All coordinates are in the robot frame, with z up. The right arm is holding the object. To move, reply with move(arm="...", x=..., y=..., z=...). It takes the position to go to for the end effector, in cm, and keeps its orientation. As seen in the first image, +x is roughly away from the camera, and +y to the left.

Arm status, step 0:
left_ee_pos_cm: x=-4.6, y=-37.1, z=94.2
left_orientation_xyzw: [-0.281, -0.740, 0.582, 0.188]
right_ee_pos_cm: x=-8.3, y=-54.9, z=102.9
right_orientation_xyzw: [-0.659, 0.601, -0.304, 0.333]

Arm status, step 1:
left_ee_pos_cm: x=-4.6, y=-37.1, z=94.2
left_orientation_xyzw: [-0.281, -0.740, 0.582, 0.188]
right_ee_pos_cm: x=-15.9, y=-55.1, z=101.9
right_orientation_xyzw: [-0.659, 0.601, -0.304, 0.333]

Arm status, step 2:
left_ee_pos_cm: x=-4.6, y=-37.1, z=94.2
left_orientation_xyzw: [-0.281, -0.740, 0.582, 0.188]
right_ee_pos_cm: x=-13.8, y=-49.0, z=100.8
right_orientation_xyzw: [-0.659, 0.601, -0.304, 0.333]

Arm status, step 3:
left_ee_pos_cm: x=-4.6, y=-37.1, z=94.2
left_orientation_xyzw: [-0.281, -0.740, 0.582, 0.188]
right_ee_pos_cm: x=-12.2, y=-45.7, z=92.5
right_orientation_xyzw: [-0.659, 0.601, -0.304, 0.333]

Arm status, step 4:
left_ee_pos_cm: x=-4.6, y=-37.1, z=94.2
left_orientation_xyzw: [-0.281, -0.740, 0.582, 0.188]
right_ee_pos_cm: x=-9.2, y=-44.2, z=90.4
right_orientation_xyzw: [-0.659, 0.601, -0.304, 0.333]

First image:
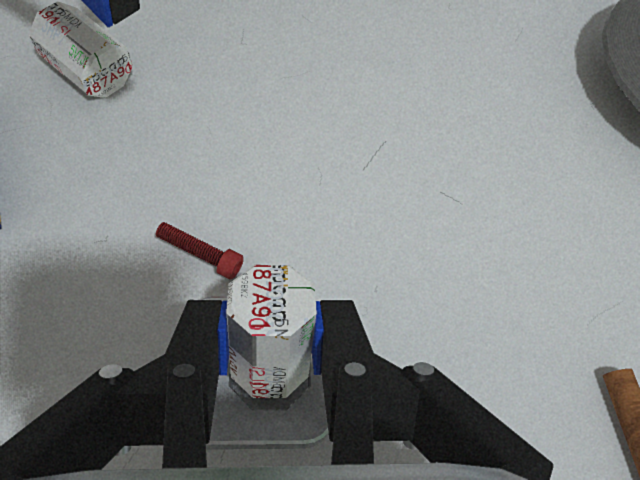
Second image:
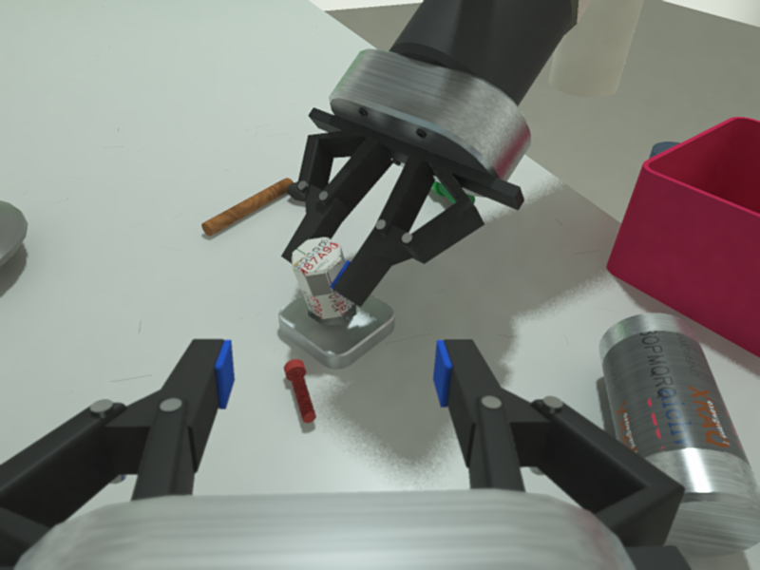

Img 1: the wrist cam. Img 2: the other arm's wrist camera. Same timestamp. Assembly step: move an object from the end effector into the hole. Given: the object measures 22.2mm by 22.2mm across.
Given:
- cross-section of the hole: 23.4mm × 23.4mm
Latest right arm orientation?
[-0.659, 0.601, -0.304, 0.333]

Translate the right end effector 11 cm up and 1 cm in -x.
move(arm="right", x=-10.2, y=-44.2, z=101.4)

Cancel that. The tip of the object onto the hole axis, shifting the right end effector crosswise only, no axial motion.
move(arm="right", x=-9.2, y=-44.2, z=90.4)
